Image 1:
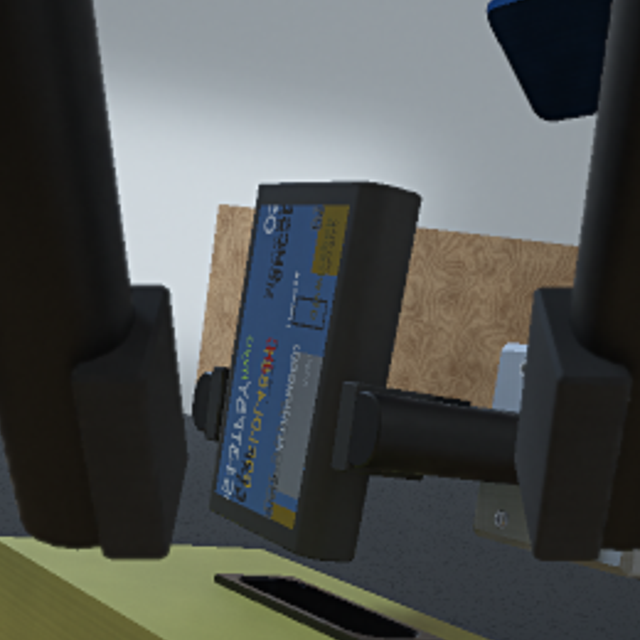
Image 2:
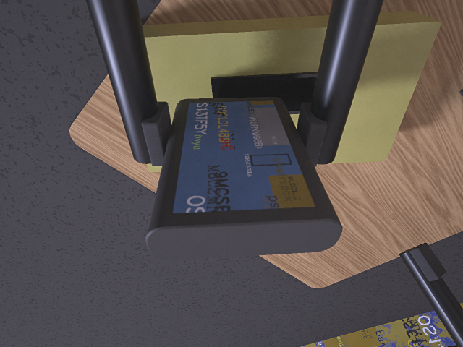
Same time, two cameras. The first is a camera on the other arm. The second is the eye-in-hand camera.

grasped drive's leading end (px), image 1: (276, 533)
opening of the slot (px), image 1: (323, 604)
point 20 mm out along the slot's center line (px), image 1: (336, 517)
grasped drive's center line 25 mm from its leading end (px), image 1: (294, 428)
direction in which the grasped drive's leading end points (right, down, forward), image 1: [-0.18, 0.96, 0.22]
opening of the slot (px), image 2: (270, 96)
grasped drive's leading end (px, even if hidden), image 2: (230, 111)
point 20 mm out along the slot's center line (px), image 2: (275, 114)
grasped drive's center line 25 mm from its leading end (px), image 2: (234, 138)
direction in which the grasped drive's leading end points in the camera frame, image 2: [-0.07, -0.65, 0.76]
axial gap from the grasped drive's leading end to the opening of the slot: 12.2 mm
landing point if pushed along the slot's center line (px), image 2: (230, 101)
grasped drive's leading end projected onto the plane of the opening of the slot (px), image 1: (269, 583)
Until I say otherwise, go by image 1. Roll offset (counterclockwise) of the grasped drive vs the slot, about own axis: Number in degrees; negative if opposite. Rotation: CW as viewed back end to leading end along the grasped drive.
-3
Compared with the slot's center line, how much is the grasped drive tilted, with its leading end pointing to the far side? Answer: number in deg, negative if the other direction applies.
+2
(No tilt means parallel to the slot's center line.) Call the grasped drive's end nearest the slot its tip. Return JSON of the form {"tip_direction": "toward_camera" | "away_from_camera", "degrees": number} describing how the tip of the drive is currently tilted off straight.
{"tip_direction": "away_from_camera", "degrees": 2}
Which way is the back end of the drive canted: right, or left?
It's canted right.
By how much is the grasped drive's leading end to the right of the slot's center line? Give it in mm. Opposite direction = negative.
-13.1
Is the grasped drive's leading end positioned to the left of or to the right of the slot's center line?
left
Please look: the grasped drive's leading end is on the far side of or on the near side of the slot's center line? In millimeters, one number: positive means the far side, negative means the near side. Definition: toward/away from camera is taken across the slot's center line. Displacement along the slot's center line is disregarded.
+16.7
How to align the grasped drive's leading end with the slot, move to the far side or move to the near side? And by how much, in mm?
16.7 mm to the near side
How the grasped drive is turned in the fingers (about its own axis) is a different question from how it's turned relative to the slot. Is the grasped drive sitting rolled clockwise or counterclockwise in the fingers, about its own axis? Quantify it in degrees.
0°
